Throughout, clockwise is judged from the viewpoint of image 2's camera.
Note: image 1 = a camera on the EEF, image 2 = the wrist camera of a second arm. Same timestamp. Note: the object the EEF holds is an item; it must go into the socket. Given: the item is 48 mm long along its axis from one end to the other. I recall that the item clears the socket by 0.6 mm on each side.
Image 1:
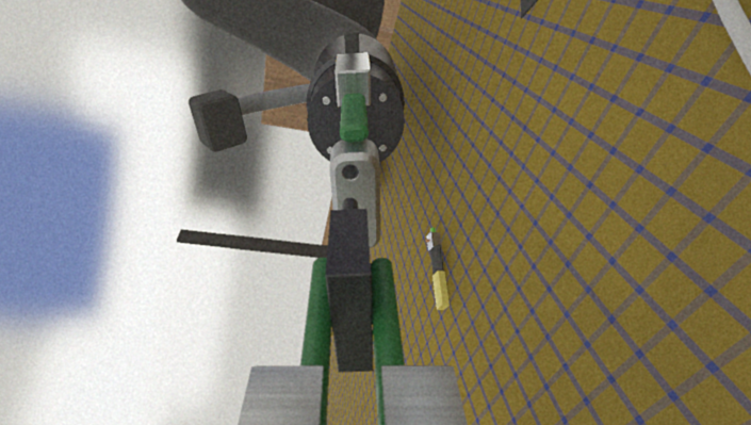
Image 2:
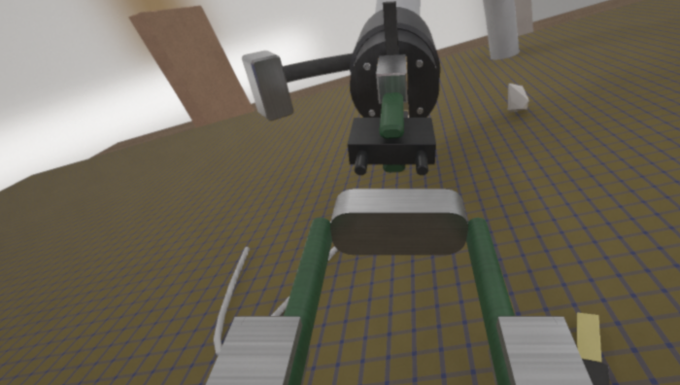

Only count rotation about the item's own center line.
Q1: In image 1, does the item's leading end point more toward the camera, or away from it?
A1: Away
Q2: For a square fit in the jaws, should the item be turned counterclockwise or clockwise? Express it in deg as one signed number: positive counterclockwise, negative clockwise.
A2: 3
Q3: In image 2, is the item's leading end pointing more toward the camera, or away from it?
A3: Toward
